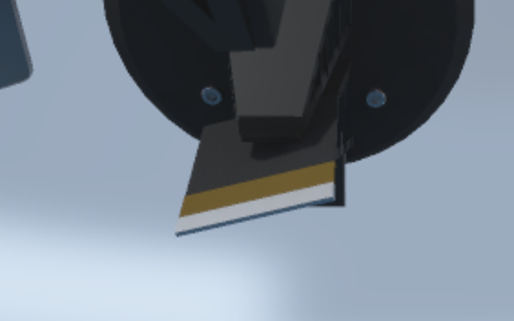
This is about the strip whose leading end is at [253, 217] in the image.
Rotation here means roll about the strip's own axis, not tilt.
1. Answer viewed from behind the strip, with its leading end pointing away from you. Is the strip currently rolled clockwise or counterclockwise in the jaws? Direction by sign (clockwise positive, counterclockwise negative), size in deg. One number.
16.9
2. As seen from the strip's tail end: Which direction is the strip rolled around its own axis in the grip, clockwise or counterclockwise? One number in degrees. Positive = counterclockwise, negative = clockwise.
-16.9
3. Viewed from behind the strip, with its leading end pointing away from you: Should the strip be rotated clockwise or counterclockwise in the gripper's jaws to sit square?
counterclockwise
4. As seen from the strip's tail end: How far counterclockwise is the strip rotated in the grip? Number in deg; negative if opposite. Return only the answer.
-16.9
